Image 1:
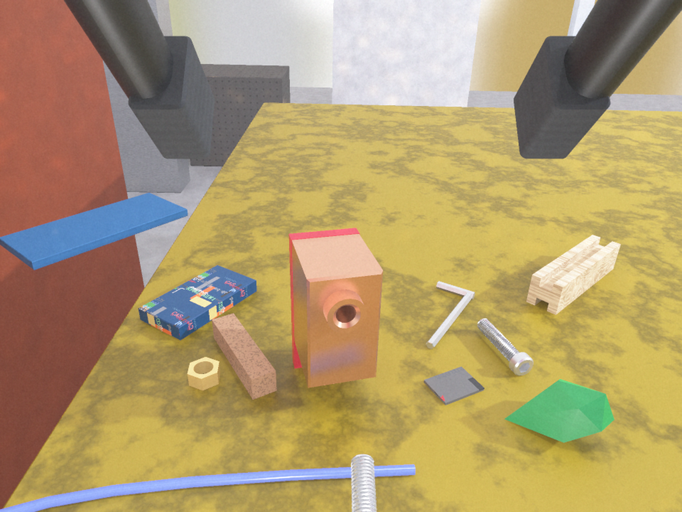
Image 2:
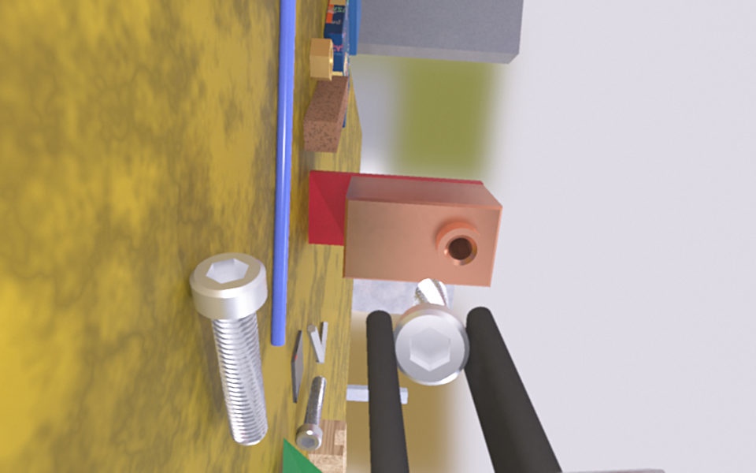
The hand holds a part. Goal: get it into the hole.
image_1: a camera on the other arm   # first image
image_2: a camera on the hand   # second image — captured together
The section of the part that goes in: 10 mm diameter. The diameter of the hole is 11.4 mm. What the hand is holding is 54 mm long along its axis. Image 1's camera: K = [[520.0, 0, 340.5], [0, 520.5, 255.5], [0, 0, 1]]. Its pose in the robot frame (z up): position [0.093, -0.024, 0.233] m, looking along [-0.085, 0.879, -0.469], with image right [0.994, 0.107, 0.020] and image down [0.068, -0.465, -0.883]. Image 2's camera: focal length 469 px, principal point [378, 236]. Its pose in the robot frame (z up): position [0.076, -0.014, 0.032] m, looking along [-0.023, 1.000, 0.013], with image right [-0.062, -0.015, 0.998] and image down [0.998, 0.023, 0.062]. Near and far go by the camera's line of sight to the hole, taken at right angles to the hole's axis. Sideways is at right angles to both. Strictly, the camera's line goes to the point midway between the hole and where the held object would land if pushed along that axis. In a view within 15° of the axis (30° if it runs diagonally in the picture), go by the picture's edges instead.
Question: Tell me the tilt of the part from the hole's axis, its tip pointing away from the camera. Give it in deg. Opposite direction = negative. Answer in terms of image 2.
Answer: 16

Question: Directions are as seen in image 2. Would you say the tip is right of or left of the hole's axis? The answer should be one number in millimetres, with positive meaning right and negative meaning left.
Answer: -16

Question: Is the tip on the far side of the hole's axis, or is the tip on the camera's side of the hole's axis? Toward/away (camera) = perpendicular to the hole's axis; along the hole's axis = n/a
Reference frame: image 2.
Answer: Camera's side

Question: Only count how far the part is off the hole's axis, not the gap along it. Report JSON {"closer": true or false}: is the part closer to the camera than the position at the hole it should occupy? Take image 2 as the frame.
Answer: {"closer": true}

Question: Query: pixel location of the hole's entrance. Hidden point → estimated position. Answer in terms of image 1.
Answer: [347, 316]

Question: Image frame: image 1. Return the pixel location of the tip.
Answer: [362, 460]

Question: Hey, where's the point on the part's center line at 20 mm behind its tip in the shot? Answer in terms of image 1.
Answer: [364, 505]

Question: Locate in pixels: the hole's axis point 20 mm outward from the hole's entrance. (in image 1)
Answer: [357, 338]

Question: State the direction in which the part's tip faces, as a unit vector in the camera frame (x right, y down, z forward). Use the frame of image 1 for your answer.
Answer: [0.00, -0.58, 0.82]

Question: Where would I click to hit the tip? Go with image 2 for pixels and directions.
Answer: [430, 293]

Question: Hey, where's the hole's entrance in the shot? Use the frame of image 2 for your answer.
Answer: [461, 250]

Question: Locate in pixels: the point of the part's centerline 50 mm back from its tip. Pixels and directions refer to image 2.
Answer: [429, 343]

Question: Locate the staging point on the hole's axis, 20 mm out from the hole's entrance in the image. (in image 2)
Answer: [468, 267]

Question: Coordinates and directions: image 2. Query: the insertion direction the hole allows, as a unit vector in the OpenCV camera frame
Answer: [0.01, -0.33, 0.94]

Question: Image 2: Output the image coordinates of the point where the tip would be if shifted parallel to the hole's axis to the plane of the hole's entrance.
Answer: [414, 222]

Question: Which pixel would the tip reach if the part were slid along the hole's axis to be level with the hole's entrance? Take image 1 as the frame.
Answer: [324, 353]
